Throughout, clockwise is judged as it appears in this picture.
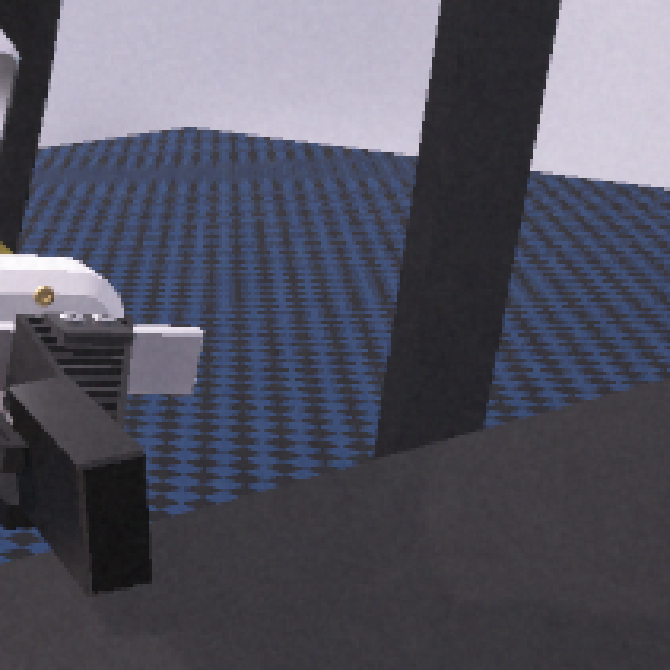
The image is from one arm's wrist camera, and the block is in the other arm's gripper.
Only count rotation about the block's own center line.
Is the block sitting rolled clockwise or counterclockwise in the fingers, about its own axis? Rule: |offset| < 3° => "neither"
Counterclockwise
